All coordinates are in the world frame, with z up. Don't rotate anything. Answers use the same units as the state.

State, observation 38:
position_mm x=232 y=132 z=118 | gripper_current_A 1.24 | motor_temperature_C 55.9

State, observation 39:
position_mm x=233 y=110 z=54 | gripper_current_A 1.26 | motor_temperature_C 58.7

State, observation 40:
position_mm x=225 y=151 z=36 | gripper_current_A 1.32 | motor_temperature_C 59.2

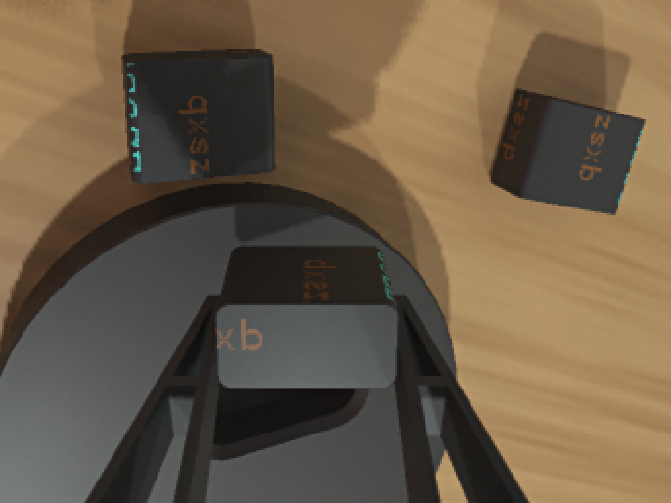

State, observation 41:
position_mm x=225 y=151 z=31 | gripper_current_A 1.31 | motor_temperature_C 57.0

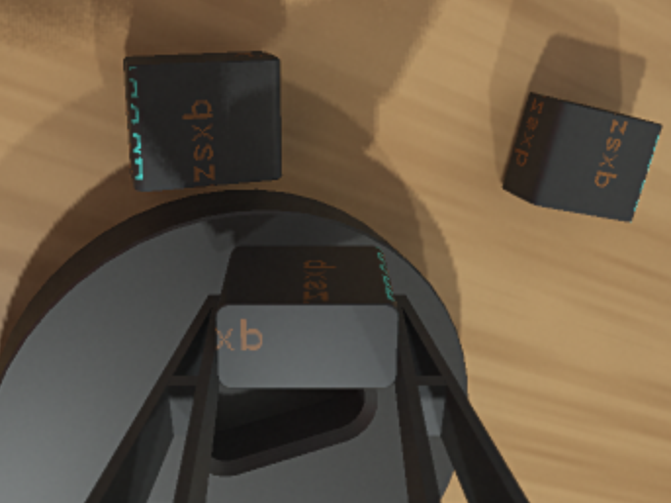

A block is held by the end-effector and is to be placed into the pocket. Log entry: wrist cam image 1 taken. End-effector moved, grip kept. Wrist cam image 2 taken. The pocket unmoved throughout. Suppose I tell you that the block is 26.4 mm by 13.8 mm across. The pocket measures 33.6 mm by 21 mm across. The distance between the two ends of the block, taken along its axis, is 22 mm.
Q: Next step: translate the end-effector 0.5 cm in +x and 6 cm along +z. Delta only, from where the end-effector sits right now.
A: x=5 y=0 z=60
